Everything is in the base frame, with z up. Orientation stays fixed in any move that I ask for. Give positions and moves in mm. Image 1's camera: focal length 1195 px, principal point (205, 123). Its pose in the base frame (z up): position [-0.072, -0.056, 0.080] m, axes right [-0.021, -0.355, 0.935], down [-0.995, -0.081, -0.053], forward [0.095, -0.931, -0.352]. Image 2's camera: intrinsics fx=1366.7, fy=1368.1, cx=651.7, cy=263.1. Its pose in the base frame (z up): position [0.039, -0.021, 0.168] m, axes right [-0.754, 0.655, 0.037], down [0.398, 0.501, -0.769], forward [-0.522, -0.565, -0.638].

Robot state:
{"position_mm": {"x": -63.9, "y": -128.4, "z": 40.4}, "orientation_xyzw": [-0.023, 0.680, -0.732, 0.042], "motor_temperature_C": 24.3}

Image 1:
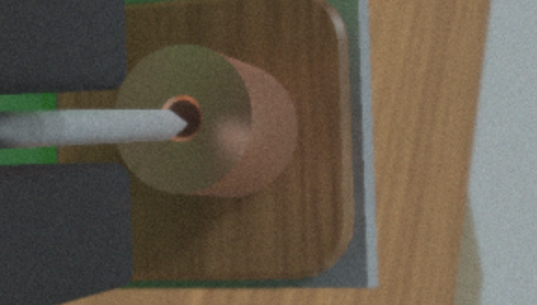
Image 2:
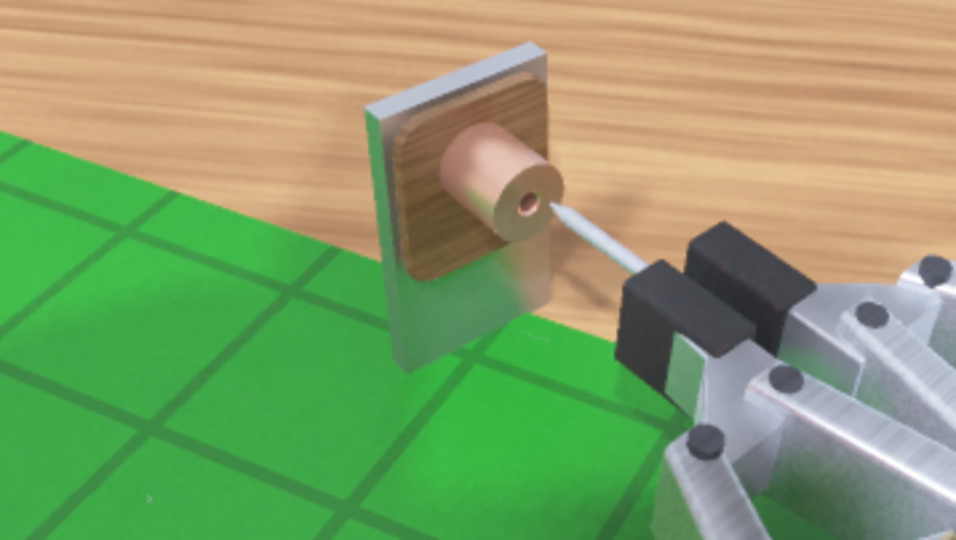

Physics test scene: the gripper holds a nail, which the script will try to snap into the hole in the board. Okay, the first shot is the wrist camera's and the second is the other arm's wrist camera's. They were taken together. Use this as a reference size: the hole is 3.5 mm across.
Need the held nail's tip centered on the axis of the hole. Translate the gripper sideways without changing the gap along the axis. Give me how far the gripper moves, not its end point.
{"x": 0.9, "y": 0.0, "z": -2.0}
